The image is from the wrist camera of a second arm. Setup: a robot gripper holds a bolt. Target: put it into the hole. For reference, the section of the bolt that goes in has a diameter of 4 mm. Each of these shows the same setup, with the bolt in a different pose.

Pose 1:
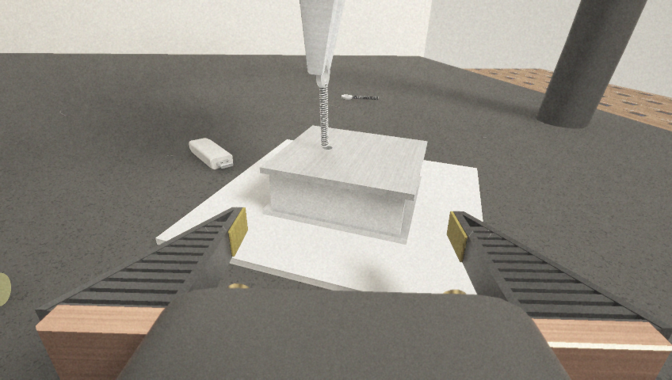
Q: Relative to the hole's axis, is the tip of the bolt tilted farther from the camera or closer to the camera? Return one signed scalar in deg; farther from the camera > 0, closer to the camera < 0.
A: 2
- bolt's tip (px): (324, 145)
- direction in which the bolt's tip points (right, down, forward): [0.01, 0.87, 0.50]

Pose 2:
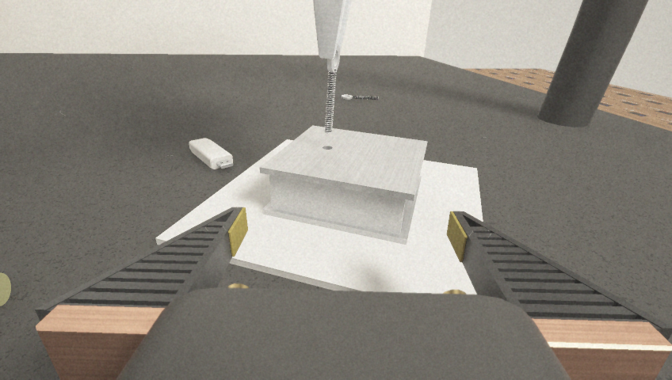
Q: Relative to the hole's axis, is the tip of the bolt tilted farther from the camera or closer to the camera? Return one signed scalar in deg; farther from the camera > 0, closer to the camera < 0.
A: -1
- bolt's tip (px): (328, 132)
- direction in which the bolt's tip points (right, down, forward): [-0.08, 0.89, 0.45]

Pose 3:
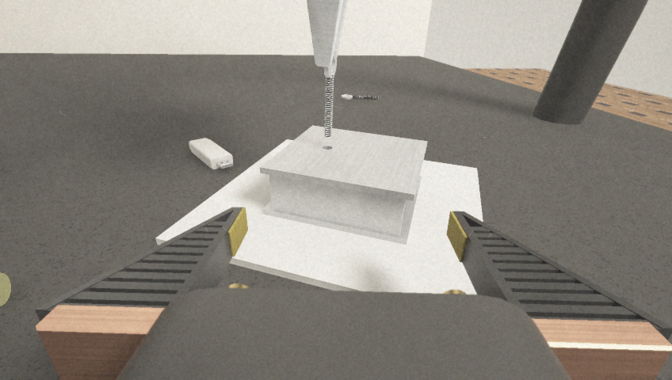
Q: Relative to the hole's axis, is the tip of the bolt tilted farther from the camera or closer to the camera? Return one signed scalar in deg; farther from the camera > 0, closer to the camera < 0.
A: 0
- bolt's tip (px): (328, 136)
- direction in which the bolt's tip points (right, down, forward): [-0.04, 0.88, 0.47]

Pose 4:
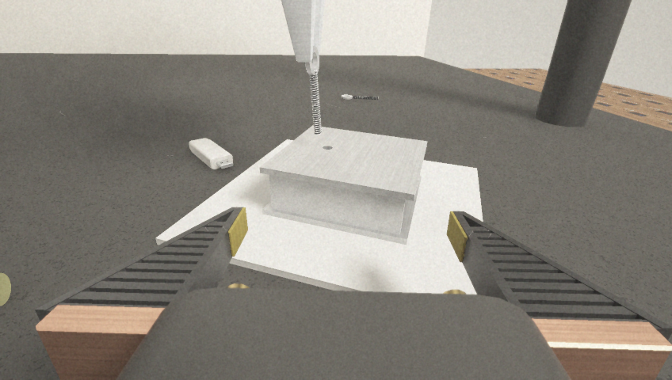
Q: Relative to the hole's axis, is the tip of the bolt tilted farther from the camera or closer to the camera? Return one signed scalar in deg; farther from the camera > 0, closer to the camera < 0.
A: 1
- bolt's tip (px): (318, 133)
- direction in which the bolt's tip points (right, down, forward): [0.05, 0.88, 0.48]
